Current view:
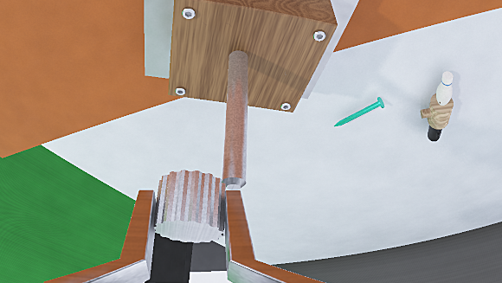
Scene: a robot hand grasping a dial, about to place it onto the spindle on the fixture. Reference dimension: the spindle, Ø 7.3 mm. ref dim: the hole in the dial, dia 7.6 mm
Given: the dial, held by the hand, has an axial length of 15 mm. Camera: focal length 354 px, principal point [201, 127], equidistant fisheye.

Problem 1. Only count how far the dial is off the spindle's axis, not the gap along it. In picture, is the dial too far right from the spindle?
No
